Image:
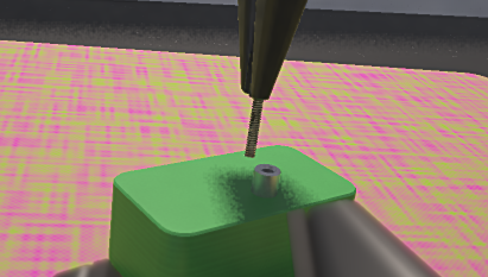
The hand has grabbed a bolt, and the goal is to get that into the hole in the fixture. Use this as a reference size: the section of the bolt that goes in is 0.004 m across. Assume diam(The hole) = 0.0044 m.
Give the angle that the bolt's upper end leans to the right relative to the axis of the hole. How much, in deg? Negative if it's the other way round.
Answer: 0
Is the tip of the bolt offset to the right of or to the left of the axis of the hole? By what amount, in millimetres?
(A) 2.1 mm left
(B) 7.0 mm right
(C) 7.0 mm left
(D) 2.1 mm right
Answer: C
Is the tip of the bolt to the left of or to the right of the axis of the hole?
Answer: Left
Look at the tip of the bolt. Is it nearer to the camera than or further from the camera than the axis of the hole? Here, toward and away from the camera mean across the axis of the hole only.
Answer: Nearer
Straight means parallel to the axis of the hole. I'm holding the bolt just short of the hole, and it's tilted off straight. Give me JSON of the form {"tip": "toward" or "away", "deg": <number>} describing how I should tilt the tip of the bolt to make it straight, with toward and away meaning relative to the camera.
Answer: {"tip": "away", "deg": 11}
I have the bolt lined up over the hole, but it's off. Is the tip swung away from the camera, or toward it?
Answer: Toward the camera.
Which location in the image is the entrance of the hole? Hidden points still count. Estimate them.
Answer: [267, 169]
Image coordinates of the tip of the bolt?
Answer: [249, 156]
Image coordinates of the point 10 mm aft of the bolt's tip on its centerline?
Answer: [253, 128]
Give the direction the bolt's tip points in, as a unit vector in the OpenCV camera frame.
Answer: [-0.14, 0.97, 0.21]
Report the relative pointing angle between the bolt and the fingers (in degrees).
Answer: 0
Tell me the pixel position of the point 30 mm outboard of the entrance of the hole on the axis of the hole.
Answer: [281, 88]
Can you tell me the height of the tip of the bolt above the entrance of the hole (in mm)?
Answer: 4.6
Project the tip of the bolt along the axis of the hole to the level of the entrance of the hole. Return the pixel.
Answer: [247, 168]
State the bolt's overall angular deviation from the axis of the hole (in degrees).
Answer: 11
